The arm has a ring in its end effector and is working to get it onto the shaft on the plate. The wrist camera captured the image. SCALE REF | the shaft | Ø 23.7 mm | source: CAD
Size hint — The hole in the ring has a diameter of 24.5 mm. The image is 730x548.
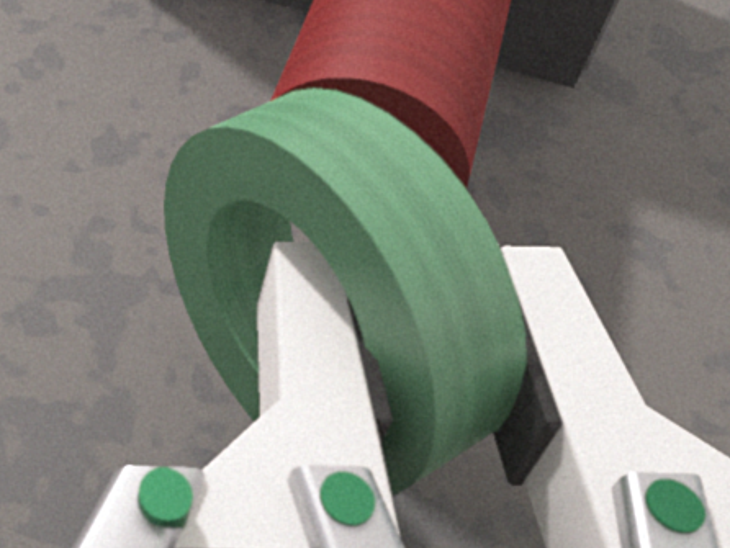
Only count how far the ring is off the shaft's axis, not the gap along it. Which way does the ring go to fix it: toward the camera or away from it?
Toward the camera, 3.0 mm.
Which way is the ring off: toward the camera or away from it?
Away from the camera, 3.0 mm.
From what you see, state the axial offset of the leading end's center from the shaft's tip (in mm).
12.3 mm
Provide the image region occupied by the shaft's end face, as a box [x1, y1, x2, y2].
[259, 77, 468, 231]
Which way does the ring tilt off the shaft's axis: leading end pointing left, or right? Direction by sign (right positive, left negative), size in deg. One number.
34
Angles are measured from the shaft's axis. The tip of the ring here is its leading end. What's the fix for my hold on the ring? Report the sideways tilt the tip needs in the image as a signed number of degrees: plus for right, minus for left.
-34°
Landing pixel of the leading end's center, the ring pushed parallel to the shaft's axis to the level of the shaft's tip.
[390, 186]
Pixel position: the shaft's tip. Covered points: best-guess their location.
[360, 157]
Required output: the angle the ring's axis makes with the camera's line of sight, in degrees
55 deg
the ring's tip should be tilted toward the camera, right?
yes
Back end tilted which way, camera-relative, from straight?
Toward the camera.
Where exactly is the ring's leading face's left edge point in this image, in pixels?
[247, 149]
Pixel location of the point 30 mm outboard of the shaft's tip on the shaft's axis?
[292, 363]
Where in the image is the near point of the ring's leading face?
[416, 132]
